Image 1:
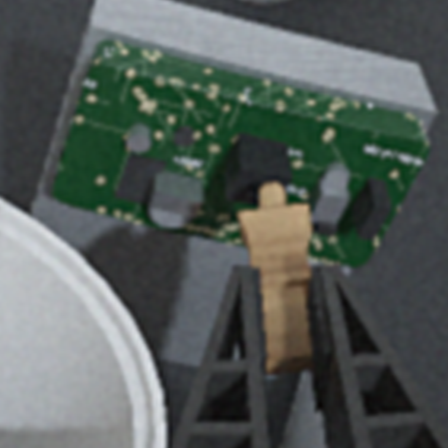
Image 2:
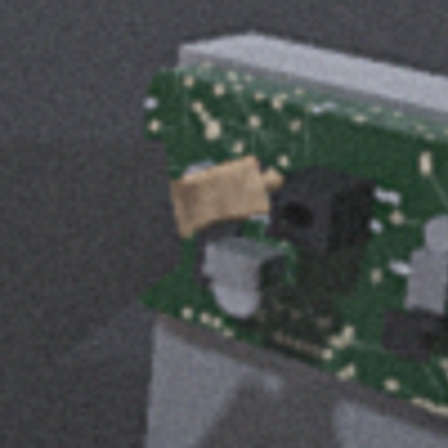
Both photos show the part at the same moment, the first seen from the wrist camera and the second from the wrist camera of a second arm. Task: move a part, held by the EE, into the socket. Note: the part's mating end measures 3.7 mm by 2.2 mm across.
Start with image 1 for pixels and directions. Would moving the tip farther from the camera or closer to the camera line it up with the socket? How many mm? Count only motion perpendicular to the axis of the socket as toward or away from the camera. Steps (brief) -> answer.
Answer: Image 1: tip at [271, 187], socket at [259, 189]
Image 2: tip at [272, 181], socket at [297, 215]
Let g be the gap along the axis, d the offset away from image 1's camera, and s the offset to the right in image 1
s ≈ 1.9 mm
In image 1 it looks -0.1 mm out along the axis: 0.64 g + 0.77 d - 0.01 s = -0.1
In image 2 it looks -4.6 mm across the axis (down is positive): 1.0 d + 0.1 s = -4.6
Solving: g = 5.6 mm, d = -4.8 mm
Final answer: Farther, 4.8 mm
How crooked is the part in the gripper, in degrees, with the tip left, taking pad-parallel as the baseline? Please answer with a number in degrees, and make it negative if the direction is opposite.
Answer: -1
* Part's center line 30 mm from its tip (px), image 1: [284, 327]
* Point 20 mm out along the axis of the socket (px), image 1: [266, 273]
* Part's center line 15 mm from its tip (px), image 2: [192, 204]
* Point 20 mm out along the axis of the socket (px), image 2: [194, 249]
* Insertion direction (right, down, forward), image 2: [0.61, -0.12, 0.78]
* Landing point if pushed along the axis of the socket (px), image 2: [301, 173]
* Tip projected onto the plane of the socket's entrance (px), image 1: [269, 165]
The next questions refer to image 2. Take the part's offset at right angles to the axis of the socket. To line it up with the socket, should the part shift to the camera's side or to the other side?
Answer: the other side
